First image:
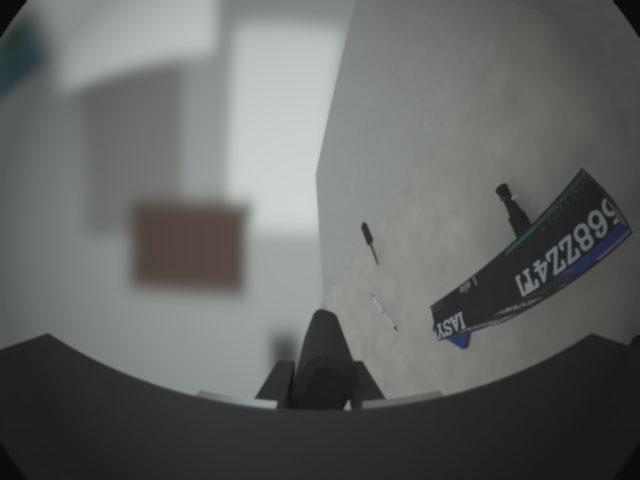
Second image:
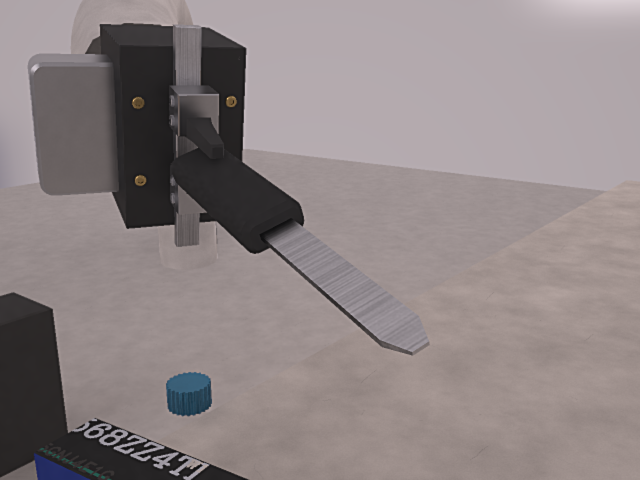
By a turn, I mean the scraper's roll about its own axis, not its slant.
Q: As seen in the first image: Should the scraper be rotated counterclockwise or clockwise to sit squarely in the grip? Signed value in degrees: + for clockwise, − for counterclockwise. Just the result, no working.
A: -20
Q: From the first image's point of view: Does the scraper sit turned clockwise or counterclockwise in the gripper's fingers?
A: Clockwise
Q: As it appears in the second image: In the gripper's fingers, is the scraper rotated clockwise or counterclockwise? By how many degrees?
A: 20° counterclockwise
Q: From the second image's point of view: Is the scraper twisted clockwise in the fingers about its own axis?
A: No
